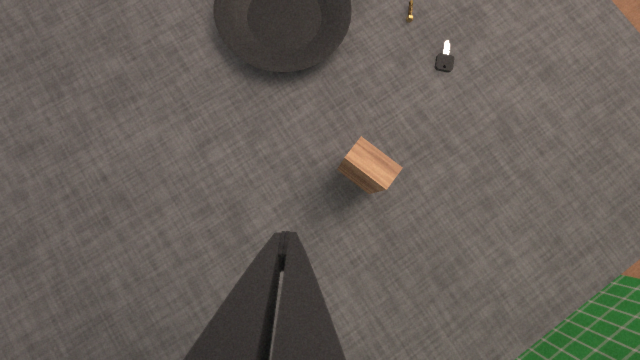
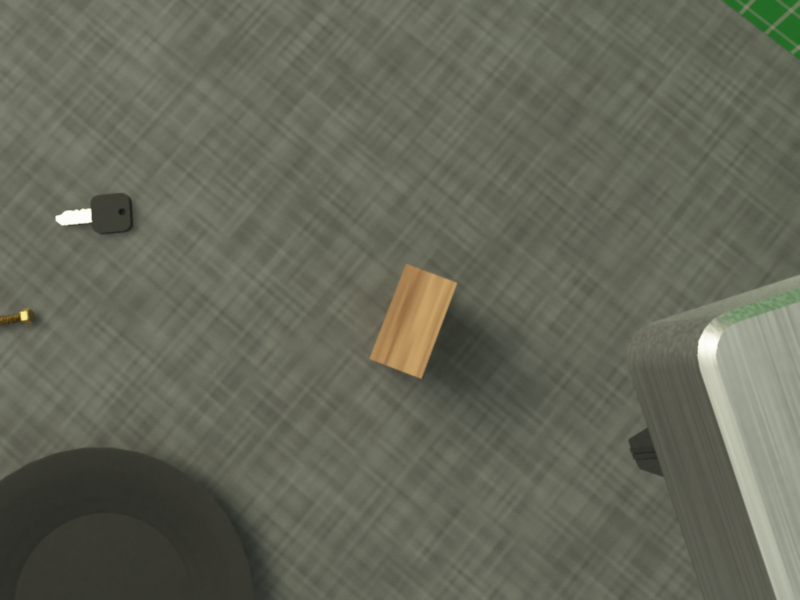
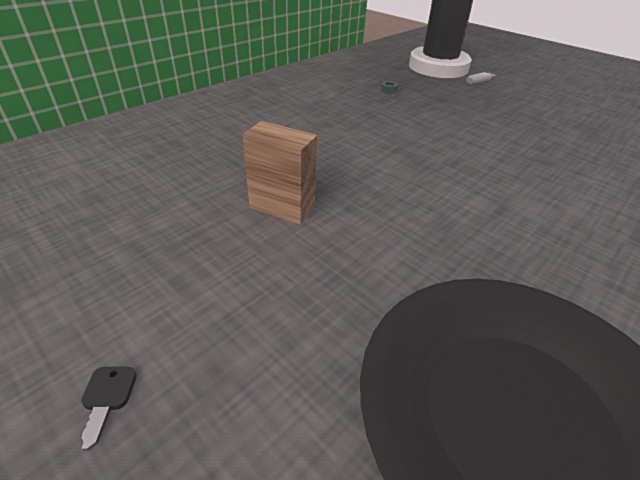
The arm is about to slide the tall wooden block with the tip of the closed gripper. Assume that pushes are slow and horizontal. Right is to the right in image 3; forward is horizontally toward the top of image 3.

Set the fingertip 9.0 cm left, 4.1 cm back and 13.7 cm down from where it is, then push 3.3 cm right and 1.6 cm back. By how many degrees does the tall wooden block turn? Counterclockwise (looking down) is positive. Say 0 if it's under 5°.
-22

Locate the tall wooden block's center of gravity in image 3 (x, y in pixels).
(281, 173)
